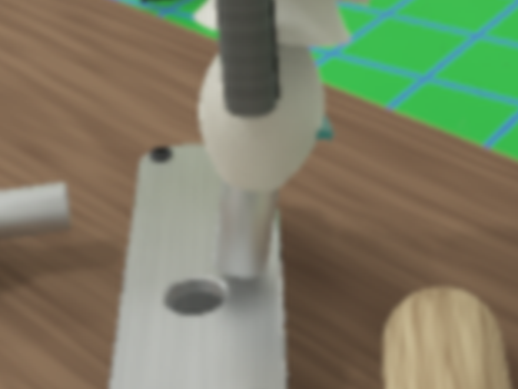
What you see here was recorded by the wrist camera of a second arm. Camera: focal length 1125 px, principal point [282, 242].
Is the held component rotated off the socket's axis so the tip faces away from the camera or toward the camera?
Toward
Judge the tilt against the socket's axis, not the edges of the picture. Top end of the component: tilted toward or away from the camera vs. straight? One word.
away
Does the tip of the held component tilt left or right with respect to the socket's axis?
Left
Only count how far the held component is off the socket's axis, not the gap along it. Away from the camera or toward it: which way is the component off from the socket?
away
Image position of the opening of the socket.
[195, 295]
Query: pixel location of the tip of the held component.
[239, 266]
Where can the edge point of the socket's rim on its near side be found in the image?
[196, 314]
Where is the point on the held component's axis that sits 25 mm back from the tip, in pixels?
[255, 156]
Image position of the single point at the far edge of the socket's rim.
[193, 276]
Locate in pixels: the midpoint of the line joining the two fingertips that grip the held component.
[267, 60]
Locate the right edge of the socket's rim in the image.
[225, 291]
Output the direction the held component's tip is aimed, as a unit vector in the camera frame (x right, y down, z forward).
[-0.14, 0.92, 0.36]
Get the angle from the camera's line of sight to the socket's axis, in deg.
52°
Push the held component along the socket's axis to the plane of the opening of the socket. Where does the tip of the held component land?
[240, 278]
